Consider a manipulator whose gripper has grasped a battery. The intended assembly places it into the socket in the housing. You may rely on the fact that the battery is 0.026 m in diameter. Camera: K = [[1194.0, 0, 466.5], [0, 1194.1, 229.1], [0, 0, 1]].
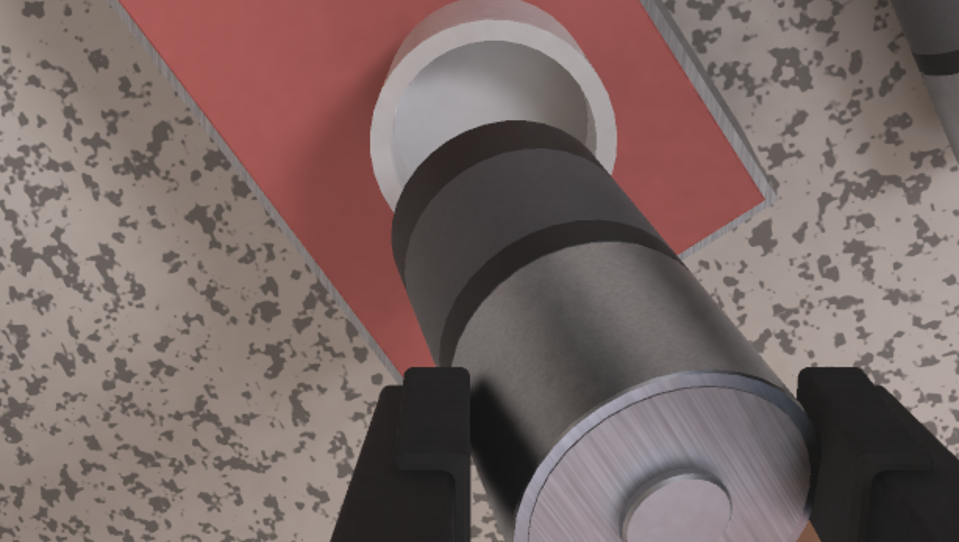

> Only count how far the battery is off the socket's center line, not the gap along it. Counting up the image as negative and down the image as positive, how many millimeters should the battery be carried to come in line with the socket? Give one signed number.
-3.2 mm
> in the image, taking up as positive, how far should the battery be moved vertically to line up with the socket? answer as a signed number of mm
+3.2 mm
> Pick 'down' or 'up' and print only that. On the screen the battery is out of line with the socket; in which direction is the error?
down
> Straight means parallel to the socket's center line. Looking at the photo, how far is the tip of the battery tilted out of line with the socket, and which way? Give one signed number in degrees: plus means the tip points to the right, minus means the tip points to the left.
-14°
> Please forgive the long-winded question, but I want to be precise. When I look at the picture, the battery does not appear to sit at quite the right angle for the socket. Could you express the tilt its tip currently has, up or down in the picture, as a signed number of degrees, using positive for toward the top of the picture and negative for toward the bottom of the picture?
+11°
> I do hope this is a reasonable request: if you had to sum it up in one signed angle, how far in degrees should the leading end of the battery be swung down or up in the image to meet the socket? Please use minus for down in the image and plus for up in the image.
-11°
